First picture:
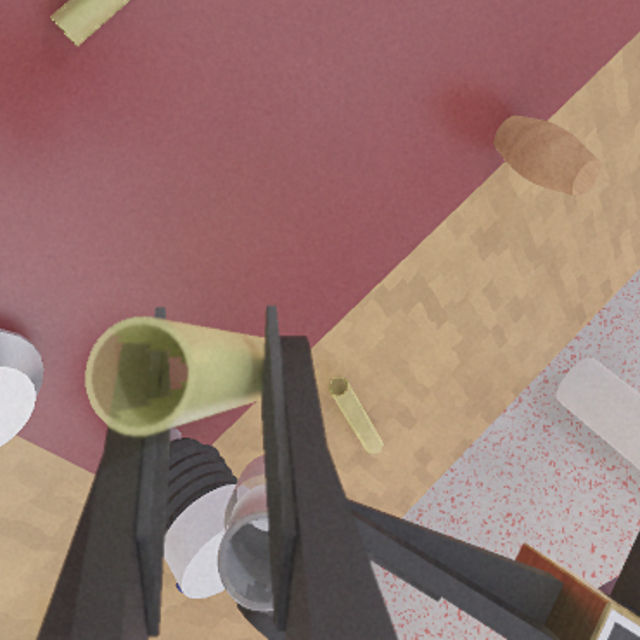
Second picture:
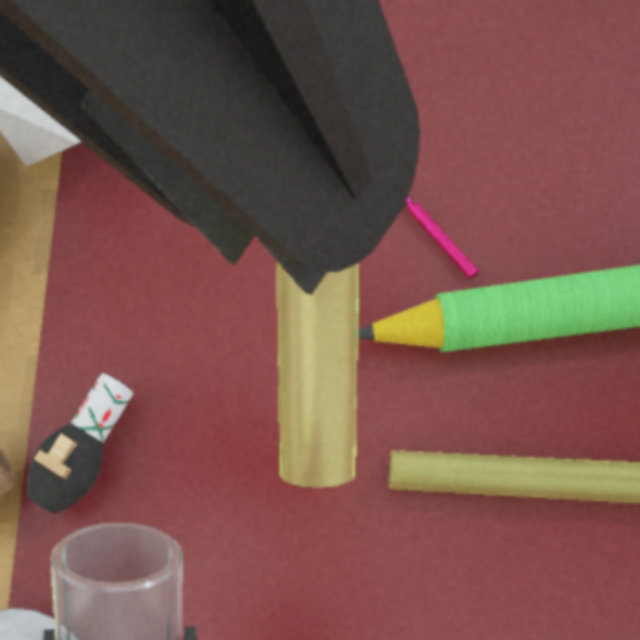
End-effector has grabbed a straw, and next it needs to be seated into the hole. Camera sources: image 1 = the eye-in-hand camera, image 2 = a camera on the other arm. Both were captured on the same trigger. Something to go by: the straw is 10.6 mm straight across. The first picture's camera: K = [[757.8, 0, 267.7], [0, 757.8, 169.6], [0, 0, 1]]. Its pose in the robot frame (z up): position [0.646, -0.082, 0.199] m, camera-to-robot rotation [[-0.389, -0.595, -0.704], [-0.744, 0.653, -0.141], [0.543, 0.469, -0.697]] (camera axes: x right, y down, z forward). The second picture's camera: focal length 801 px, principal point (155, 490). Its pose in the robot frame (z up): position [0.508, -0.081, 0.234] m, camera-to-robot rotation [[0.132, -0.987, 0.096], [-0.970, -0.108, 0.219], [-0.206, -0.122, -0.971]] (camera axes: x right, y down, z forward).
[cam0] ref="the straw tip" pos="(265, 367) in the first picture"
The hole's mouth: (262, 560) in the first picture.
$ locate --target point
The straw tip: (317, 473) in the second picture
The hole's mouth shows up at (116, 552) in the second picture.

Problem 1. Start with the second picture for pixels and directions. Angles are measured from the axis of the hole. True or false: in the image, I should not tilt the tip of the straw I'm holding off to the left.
False
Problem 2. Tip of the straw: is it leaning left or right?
Right.
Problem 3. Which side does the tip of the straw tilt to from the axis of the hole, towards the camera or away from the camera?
towards
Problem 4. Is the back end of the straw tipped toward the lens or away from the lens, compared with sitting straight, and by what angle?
Away from the lens, 5.2°
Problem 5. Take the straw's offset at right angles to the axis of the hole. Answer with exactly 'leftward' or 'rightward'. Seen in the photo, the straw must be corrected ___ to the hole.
leftward
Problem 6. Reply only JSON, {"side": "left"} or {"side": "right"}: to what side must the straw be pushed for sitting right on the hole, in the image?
{"side": "left"}
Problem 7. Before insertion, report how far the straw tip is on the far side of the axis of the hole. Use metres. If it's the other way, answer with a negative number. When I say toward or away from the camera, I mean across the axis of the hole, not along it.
0.021
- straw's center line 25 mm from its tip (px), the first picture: (240, 368)
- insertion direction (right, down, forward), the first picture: [0.03, 0.25, 0.97]
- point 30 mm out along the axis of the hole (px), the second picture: (110, 314)
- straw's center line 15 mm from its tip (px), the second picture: (317, 371)
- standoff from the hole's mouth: 0.002 m
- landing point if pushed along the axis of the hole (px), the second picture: (315, 487)
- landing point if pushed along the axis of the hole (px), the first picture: (266, 367)
